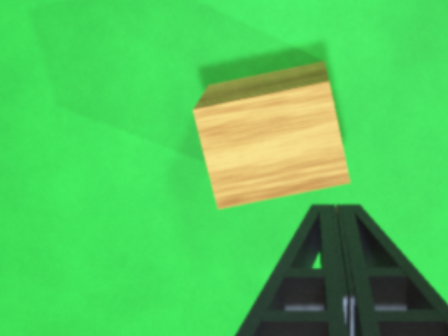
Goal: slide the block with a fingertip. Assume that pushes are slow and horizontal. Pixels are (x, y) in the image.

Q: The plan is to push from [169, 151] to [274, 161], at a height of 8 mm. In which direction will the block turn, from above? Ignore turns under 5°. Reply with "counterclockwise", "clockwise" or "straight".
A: counterclockwise
